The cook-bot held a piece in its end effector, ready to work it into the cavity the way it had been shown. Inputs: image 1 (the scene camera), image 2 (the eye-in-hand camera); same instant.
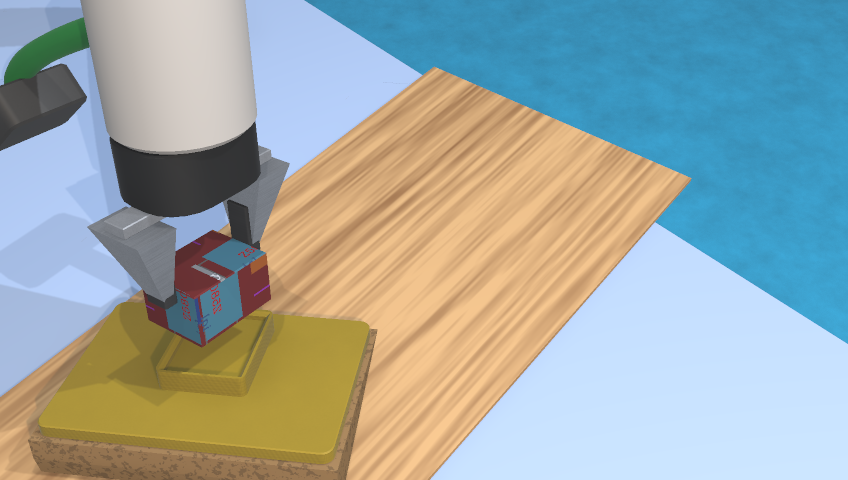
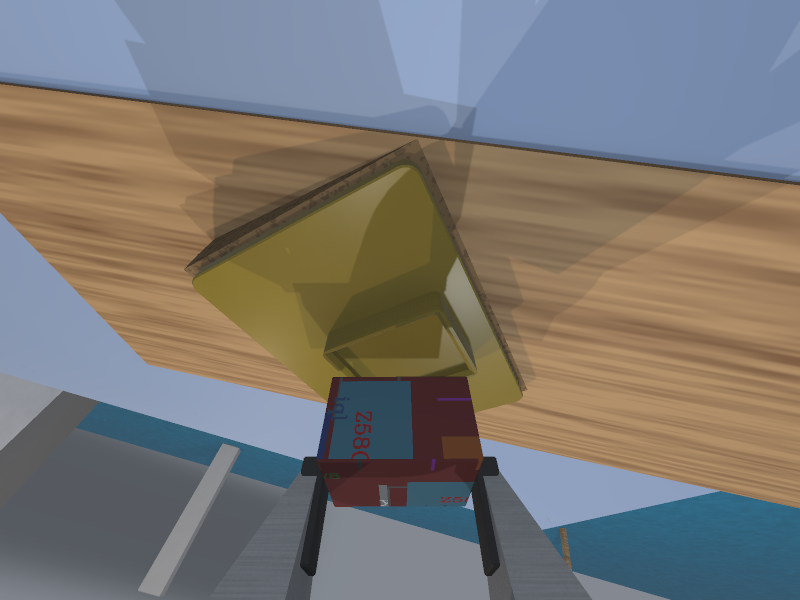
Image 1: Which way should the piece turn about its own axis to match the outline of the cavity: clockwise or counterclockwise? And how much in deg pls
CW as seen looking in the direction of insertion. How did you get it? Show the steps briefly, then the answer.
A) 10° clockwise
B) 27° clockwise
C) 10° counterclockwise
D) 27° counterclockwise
Across its leading end, its midline runs from (175, 333) to (243, 288)
Matched to the cavity, that would run from (195, 339) to (225, 284)
So it's rolled about 27° clockwise
=> D
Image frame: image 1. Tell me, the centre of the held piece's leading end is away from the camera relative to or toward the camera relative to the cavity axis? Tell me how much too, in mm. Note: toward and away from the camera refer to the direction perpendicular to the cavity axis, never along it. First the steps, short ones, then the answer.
Image 1: leading end at (211, 310), cavity at (216, 339)
Image 2: leading end at (399, 404), cavity at (402, 364)
Let g be the gap along the axis, d the offset away from image 1's camera, and s the offset to the right in image 1
s ≈ -0.5 mm
In image 1 it looks 15.5 mm out along the axis: 0.79 g + 0.61 d = 15.5
In image 2 it looks 16.3 mm out along the axis: 0.78 g - 0.48 d + 0.4 s = 16.3
Solving: g = 20.5 mm, d = -1.1 mm
=> toward, 1.1 mm
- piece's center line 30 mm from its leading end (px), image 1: (204, 262)
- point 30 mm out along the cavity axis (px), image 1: (209, 294)
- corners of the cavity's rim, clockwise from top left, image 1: (196, 308), (266, 314), (238, 374), (162, 367)
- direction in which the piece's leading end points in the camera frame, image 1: [0.00, 0.84, 0.54]
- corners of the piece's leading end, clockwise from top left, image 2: (334, 376), (464, 376), (453, 427), (345, 428)
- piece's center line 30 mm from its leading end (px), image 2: (400, 484)
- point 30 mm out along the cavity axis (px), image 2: (402, 425)
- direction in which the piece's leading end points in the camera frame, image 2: [0.00, -0.64, 0.77]
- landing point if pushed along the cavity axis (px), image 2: (399, 365)
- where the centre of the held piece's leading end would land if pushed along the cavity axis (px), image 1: (215, 341)
